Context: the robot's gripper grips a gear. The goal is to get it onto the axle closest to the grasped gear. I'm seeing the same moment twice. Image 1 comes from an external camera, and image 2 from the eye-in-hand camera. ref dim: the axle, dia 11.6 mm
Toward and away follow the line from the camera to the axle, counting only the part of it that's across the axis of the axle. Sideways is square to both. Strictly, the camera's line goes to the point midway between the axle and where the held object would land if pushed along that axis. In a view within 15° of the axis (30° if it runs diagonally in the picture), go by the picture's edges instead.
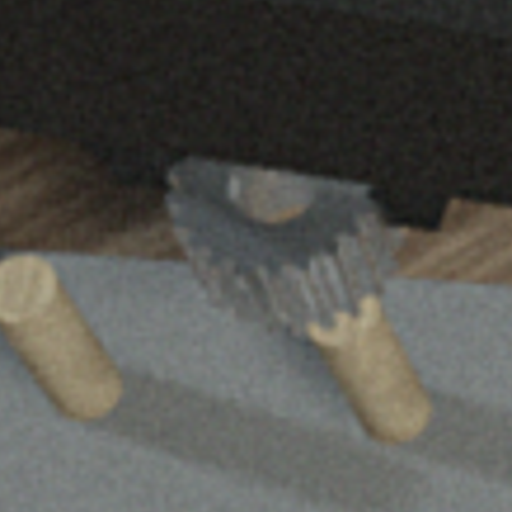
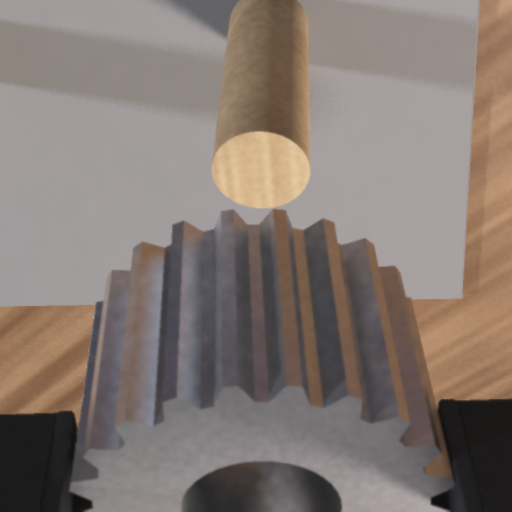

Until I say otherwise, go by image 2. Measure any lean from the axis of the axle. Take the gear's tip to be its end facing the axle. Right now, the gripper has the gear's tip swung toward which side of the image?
Left
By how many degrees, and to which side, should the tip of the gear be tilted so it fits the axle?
4° to the right
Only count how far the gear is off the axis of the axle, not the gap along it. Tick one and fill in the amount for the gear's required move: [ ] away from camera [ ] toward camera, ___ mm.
Toward camera, 0.8 mm
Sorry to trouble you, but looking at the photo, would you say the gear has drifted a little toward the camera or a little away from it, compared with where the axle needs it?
away
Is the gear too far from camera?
Yes
